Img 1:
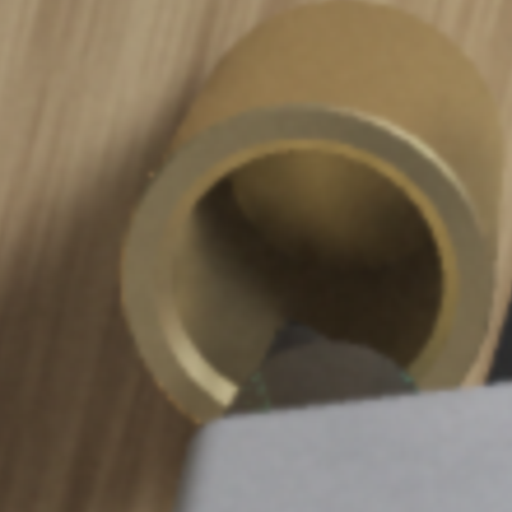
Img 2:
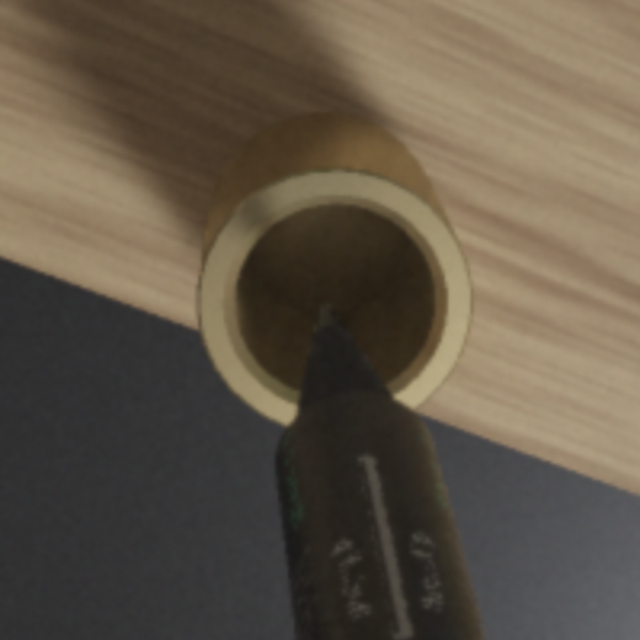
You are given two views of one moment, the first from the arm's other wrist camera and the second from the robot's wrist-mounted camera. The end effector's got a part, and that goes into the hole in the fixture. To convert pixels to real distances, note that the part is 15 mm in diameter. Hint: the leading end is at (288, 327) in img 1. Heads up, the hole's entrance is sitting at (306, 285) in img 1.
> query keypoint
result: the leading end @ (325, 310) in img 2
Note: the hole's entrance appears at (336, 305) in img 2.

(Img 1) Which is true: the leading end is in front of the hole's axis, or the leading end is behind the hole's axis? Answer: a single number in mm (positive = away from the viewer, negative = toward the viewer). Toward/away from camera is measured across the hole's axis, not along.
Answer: 1.7

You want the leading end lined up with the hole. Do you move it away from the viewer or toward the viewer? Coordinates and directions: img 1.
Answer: toward

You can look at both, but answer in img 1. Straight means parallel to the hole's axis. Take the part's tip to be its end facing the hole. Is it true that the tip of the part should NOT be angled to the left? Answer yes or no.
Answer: yes

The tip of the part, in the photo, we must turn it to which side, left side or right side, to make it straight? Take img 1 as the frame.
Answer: right

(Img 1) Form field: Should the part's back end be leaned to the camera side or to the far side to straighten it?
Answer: The back end should be leaned 8° to the far side.

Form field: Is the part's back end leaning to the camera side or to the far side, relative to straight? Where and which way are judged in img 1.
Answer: The back end leans 8° to the camera side.

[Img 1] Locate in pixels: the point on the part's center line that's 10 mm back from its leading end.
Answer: (299, 362)

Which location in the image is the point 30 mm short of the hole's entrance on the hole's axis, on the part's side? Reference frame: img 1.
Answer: (263, 424)

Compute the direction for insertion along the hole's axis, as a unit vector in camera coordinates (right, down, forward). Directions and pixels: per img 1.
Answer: [0.02, -0.23, 0.97]

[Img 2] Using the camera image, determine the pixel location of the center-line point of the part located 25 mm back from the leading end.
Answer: (348, 427)

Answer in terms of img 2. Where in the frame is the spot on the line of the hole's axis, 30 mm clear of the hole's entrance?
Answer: (348, 387)

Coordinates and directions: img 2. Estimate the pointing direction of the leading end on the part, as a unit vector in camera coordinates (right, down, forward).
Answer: [-0.17, -0.52, 0.84]

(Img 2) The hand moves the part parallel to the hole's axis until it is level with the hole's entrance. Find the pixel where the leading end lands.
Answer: (323, 296)

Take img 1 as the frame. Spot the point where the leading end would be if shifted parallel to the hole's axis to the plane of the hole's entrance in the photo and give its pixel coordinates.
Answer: (295, 303)
